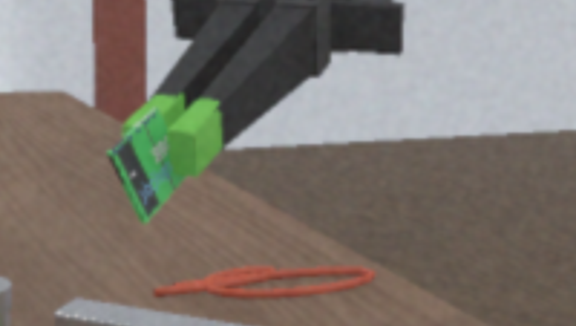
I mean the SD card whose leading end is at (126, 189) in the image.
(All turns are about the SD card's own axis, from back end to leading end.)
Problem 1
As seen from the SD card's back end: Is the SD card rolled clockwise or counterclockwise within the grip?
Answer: clockwise

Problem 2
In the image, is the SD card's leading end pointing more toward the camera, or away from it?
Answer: toward

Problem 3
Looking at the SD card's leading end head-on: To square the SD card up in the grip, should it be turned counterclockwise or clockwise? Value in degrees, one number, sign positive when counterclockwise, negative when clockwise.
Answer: -20

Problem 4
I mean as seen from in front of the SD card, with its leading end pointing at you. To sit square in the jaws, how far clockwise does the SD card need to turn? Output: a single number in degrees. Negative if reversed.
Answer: +20
